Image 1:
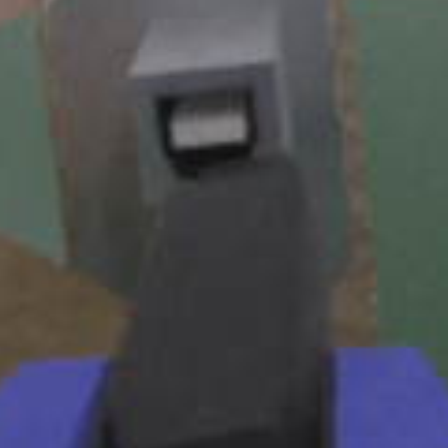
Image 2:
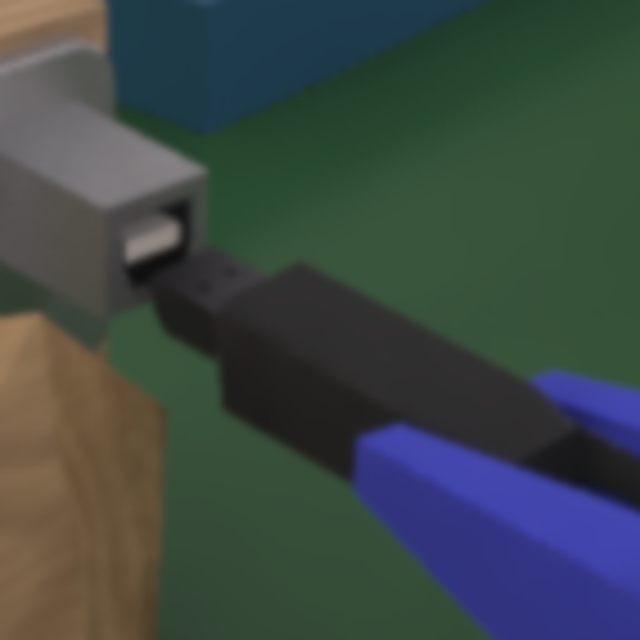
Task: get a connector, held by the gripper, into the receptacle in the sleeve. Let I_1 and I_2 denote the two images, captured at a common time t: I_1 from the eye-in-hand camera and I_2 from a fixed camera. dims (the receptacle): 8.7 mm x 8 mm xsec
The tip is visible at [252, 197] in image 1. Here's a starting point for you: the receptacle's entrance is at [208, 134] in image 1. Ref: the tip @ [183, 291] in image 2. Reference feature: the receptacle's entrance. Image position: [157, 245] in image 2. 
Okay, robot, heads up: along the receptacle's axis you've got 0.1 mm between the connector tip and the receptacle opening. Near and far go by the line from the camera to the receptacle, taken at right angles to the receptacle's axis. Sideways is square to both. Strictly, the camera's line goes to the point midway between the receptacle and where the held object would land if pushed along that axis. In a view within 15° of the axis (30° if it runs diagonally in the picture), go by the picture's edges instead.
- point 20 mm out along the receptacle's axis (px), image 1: [190, 214]
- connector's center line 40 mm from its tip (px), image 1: [227, 411]
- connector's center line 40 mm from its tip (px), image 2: [453, 441]
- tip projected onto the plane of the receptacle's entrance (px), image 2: [182, 290]
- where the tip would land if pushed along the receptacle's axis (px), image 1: [252, 196]

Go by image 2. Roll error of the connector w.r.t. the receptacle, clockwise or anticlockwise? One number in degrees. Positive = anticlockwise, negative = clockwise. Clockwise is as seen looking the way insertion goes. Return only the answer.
6

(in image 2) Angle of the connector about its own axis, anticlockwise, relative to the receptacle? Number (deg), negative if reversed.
6

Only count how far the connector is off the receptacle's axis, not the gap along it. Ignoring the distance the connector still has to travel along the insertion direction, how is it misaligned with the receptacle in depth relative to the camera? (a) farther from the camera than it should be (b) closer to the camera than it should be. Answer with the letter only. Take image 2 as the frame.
a

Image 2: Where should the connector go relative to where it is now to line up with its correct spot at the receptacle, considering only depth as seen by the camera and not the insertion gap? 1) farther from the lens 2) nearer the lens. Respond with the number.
2

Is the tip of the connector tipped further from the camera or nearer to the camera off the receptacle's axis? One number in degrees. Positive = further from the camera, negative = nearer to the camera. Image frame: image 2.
0

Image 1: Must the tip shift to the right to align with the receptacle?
no

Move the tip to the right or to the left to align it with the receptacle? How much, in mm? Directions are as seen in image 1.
left, 4.8 mm
